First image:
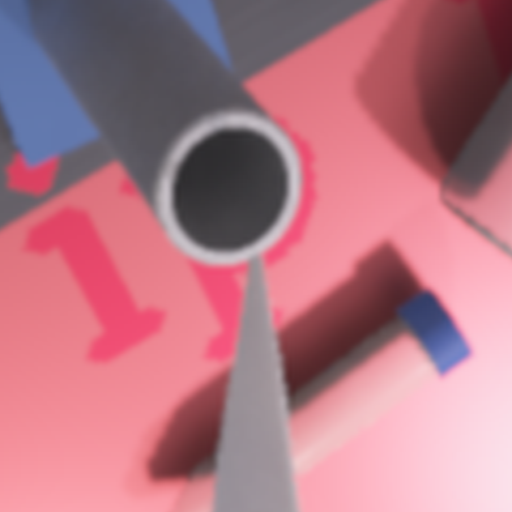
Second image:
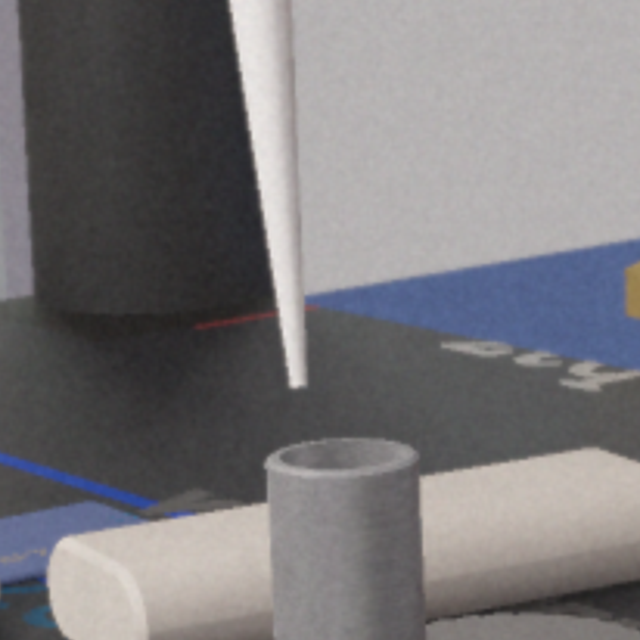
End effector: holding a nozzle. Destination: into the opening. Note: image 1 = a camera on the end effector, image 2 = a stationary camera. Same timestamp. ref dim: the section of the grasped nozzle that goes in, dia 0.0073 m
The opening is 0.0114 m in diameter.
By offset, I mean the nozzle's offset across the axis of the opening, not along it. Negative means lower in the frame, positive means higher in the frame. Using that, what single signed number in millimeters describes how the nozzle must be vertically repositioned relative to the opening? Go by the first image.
+3.7 mm
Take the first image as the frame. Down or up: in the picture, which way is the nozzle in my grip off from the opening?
down
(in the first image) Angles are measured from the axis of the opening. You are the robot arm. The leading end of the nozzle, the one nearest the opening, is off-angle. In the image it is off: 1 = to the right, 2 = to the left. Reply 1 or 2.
1
